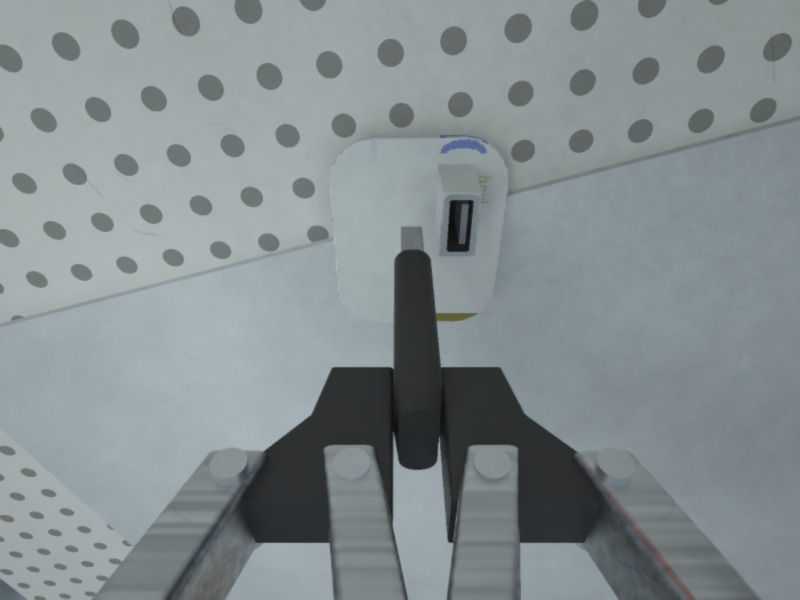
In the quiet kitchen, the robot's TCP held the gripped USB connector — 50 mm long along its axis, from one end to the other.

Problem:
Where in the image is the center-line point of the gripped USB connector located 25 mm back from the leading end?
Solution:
(413, 325)

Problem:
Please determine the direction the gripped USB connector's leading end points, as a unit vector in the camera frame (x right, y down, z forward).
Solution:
[0.00, -0.61, 0.79]

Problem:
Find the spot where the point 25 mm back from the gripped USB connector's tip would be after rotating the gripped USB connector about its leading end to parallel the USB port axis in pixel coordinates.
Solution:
(413, 325)

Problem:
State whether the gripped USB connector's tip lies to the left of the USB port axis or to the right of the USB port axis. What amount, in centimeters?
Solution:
1.1 cm left

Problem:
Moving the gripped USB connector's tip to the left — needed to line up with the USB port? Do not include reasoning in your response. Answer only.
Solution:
No

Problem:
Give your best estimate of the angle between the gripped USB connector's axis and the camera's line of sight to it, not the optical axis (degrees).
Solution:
32

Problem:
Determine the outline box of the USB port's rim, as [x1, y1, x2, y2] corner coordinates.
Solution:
[446, 199, 474, 251]

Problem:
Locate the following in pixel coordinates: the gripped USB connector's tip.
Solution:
(410, 250)

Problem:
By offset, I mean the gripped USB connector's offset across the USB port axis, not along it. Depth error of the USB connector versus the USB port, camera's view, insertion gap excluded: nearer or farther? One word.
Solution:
farther

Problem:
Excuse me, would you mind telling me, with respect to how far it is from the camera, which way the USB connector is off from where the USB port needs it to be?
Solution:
Too far from the camera

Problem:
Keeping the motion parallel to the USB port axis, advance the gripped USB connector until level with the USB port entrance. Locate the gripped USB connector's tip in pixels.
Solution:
(410, 245)

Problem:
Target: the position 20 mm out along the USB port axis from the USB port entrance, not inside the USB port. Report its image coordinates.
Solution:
(469, 281)

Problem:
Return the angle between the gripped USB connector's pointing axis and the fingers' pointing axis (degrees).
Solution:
1

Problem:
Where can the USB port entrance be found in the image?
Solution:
(459, 226)

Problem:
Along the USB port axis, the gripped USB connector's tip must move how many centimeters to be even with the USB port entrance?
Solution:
0.2 cm
